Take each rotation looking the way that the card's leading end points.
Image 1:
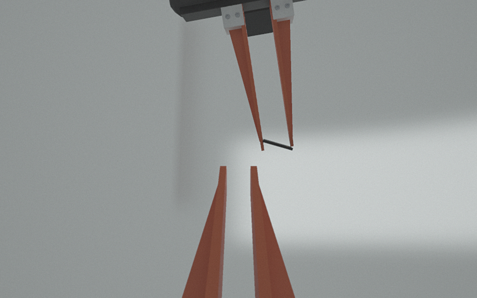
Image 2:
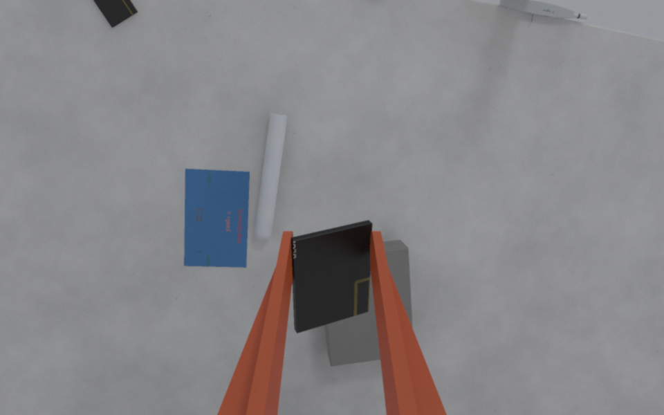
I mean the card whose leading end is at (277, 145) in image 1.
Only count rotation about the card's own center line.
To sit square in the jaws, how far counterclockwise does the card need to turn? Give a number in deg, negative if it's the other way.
-25
